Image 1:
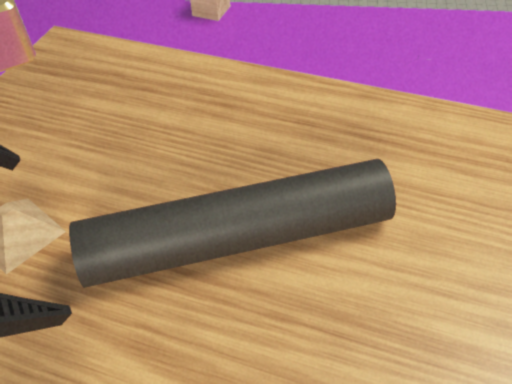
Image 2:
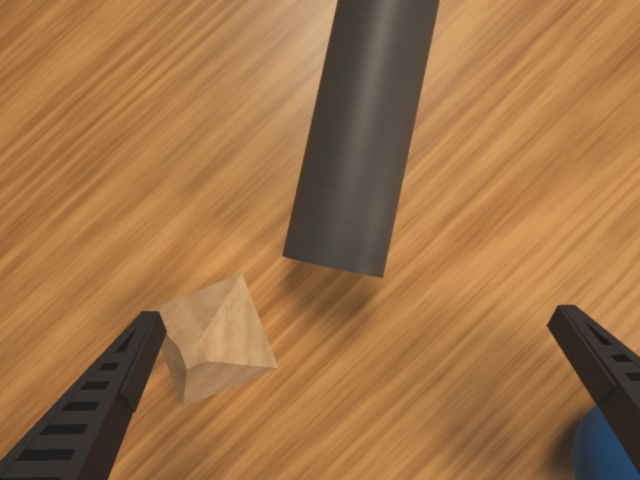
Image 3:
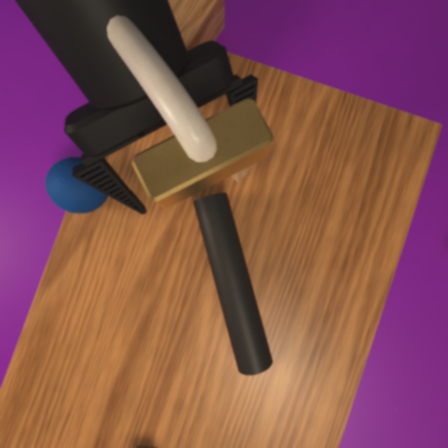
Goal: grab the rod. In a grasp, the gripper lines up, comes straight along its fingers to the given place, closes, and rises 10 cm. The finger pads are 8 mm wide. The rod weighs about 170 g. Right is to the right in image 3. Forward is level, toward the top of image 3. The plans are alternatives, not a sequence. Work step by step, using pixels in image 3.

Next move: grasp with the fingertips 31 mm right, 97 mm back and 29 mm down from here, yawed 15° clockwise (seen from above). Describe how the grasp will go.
Open fingertips: (180, 296) and (279, 273)
Their height above the table: 23 mm
Way in: clear.
The fingers overlap it by 21 mm from their tips.
Width at the pads: 36 mm
Once gripped, the pads press on it about 10° from head-on.
Weight: about 170 g
Center of mass: (232, 280)
The pads can hold that.
Answer: It's held firmly, and lifts cleanly.

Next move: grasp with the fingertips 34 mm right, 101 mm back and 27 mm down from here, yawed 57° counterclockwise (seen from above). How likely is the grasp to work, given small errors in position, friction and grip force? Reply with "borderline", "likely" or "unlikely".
Open fingertips: (228, 340) and (237, 238)
Their height above the table: 25 mm
Way in: a finger hits the rod at (222, 236).
Answer: unlikely
